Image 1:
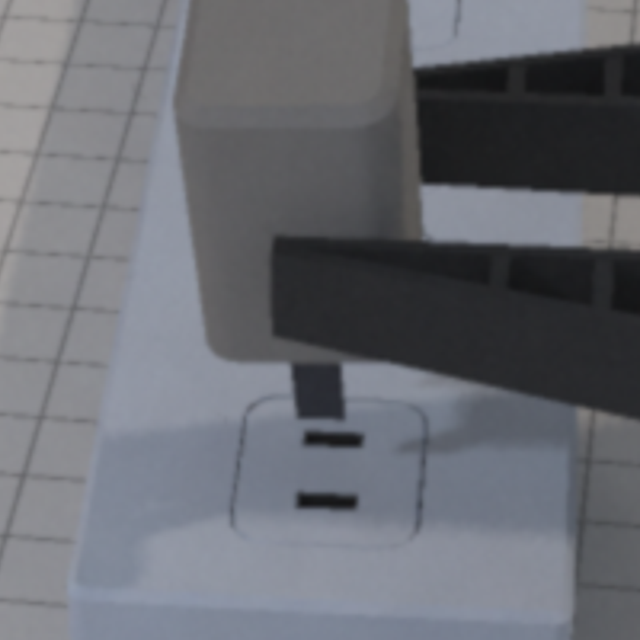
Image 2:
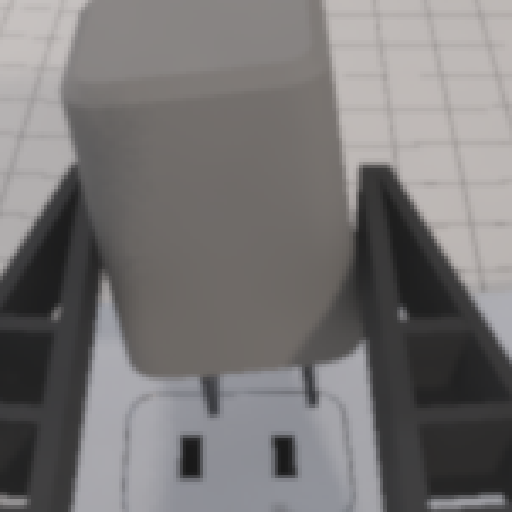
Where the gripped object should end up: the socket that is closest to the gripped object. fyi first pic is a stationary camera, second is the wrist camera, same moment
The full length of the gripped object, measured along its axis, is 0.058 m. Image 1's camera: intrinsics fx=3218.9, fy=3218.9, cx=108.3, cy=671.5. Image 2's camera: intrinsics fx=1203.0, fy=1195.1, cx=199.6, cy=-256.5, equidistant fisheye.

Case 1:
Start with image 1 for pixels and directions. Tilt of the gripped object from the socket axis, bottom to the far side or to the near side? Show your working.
Bottom at (325, 381)
50 mm back along its center line: (295, 89)
If it were straight, that would be at (328, 52)
The difference has a component of 32.4 px to the near side
At about 4.66 px/mm, that's 32.4 / 4.66 = 7.0 mm
Its tail end leans asin(7.0 / 50) = 8° that way, so its bottom points to the far side
Final answer: far side
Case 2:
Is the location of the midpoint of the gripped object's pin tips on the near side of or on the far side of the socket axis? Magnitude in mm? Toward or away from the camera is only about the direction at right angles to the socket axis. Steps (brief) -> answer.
Image 1: bottom at (325, 381), socket at (330, 470)
Image 2: bottom at (263, 397), socket at (237, 456)
Let g be the gap along the axis, d the offset away from image 1's camera, and s the offset to the right in image 1
s ≈ -0.7 mm
In image 1 it looks 11.5 mm out along the axis: 0.77 g + 0.64 d = 11.5
In image 2 it looks 3.2 mm across the axis (right is positive): 1.0 d + 0.1 s = 3.2
Solving: g = 12.2 mm, d = 3.3 mm
Final answer: far side, 3.3 mm
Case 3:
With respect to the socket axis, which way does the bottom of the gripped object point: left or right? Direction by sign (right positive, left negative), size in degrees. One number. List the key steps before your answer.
Bottom at (325, 381)
50 mm back along its center line: (295, 89)
If it were straight, that would be at (328, 52)
The difference has a component of 32.1 px left
At about 8.42 px/mm, that's 32.1 / 8.42 = 3.8 mm
Its tail end leans asin(3.8 / 50) = 4° that way, so its bottom points right
Final answer: 4
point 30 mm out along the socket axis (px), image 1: (332, 286)
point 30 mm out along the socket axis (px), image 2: (240, 312)
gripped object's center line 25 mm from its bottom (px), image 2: (237, 258)
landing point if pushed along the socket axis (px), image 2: (261, 451)
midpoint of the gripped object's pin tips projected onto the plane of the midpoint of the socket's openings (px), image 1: (325, 454)
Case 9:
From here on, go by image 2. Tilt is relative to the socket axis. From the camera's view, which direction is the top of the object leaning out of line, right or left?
Left
